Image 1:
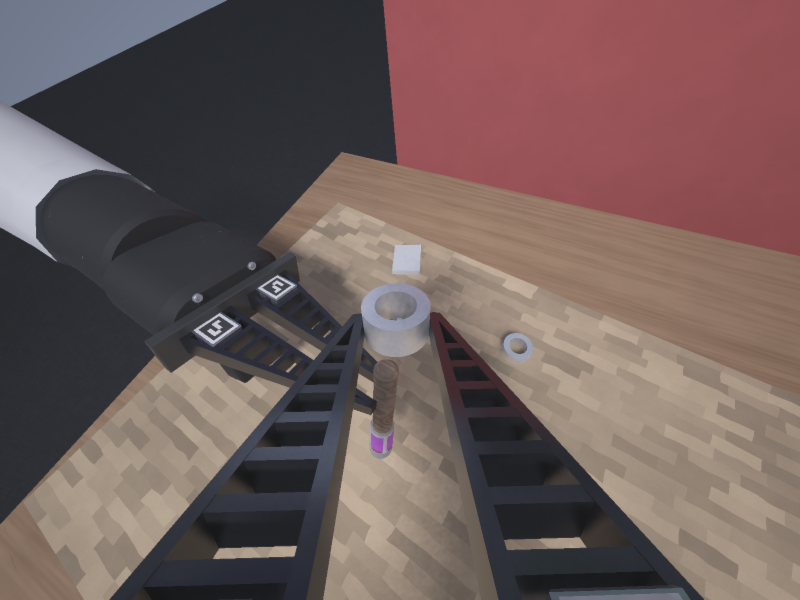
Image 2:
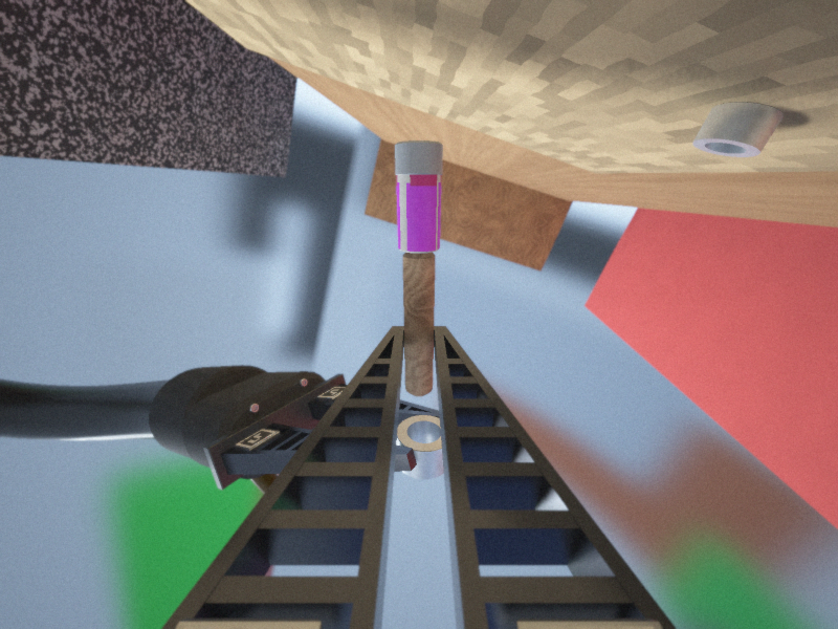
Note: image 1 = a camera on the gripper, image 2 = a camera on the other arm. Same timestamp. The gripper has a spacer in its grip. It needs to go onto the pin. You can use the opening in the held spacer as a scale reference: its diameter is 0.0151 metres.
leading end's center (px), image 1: (396, 331)
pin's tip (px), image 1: (386, 367)
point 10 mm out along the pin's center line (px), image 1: (387, 353)
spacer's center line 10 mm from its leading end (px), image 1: (396, 313)
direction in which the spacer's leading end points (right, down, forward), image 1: [0.02, 0.75, 0.67]
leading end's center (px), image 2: (424, 431)
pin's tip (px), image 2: (419, 391)
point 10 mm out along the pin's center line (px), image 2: (419, 411)
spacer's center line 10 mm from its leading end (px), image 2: (423, 450)
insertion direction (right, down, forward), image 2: [0.00, -0.92, -0.38]
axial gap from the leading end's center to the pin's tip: 23 mm
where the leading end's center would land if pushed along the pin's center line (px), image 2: (424, 388)
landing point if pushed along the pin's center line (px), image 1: (393, 365)
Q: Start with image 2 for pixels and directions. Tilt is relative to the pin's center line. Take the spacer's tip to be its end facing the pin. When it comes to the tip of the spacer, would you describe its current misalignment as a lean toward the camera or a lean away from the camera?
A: Away
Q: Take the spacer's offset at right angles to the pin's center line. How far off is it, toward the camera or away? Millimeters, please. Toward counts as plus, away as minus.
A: -2 mm
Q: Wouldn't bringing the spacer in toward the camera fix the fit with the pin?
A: Yes
